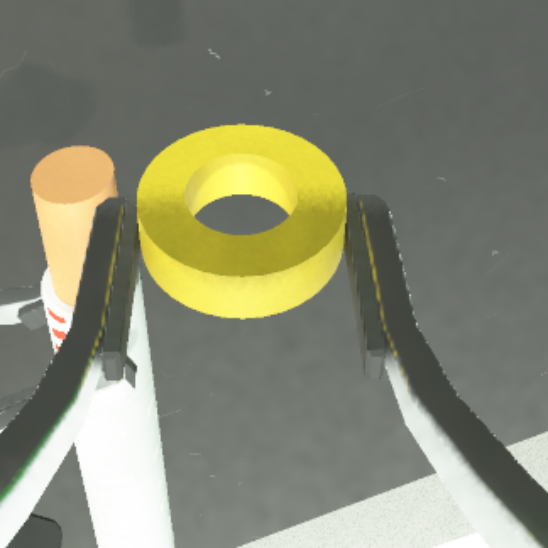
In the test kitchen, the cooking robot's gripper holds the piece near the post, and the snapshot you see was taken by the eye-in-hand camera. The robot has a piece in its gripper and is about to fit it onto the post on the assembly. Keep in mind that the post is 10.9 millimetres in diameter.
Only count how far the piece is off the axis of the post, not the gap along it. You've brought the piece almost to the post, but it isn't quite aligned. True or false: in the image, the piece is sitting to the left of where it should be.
False

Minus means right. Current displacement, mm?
-19.9 mm

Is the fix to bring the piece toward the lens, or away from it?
Away from the lens, 16.8 mm.

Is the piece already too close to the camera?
Yes
